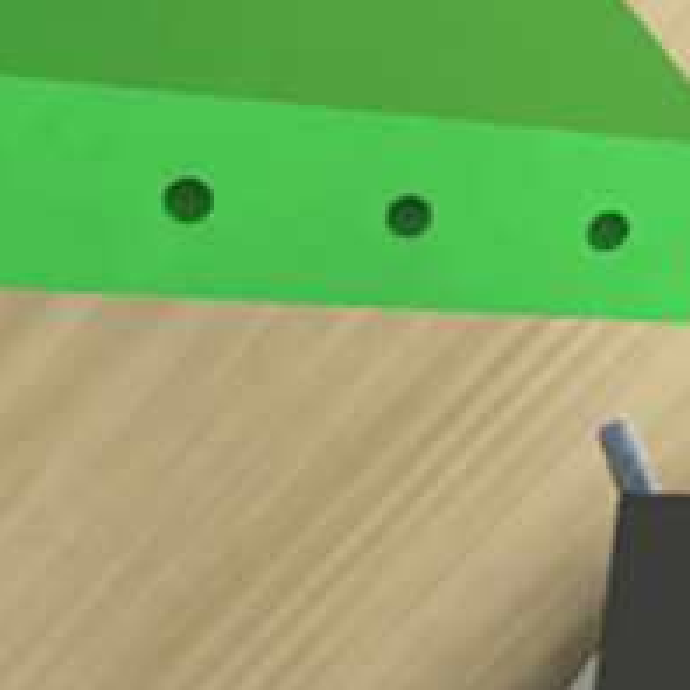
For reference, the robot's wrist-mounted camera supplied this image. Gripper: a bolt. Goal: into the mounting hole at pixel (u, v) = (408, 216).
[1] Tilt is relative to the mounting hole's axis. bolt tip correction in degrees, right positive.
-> -6

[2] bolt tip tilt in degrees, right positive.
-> 6

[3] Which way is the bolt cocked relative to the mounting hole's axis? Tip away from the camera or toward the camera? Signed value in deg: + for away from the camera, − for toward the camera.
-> -12

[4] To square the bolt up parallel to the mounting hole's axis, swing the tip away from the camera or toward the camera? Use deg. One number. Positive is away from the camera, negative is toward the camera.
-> 12

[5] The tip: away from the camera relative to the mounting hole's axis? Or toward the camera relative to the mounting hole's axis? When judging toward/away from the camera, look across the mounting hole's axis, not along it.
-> toward

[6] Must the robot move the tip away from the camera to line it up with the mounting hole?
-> yes

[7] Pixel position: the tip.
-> [615, 429]

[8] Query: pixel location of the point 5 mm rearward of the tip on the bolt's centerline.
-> [634, 480]

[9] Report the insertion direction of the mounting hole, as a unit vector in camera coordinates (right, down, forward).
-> [-0.34, -0.64, 0.69]

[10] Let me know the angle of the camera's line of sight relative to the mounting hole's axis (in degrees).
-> 31°

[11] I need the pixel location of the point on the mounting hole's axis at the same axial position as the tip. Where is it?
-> [541, 487]

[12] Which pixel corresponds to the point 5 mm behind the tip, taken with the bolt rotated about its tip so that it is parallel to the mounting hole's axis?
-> [636, 468]

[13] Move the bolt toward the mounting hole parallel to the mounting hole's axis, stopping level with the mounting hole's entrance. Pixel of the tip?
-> [468, 167]
